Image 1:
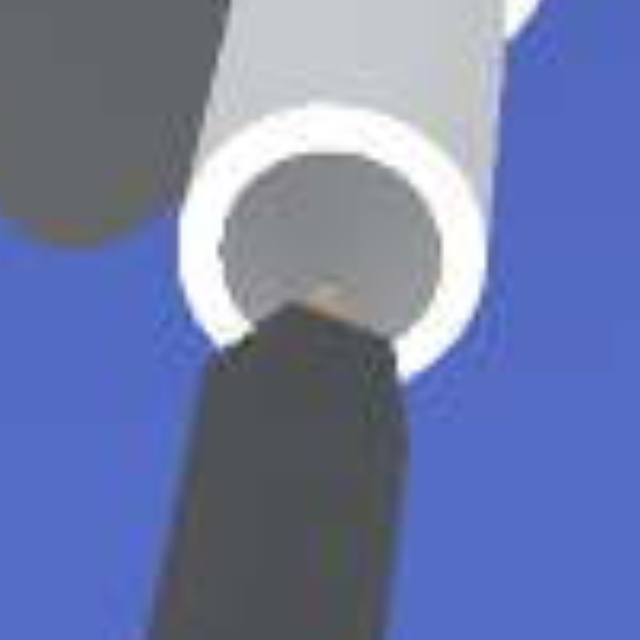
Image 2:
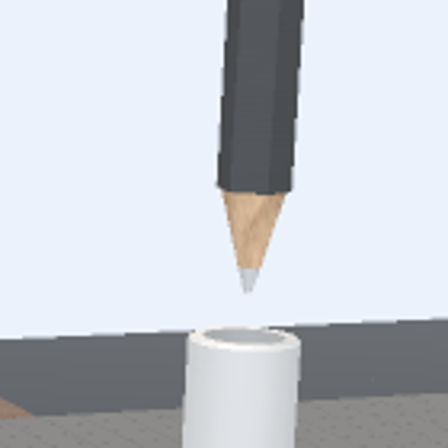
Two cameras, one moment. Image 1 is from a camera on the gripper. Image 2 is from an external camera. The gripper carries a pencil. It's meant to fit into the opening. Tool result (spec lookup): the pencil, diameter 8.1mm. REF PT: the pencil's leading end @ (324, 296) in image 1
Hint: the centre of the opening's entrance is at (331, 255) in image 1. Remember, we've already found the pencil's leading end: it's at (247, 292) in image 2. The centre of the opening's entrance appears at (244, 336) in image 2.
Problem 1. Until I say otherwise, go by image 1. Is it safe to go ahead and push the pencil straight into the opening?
Yes. It's lined up and straight, so slide it straight in.
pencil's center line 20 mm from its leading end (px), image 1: (291, 497)
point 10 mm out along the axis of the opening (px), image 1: (316, 347)
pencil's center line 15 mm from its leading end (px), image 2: (256, 150)
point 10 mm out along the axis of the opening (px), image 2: (250, 242)
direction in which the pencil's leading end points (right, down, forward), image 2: [-0.04, 0.94, 0.34]
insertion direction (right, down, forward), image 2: [-0.04, 0.94, 0.34]
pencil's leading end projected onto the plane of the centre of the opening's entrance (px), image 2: (245, 336)
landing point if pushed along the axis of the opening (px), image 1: (331, 254)
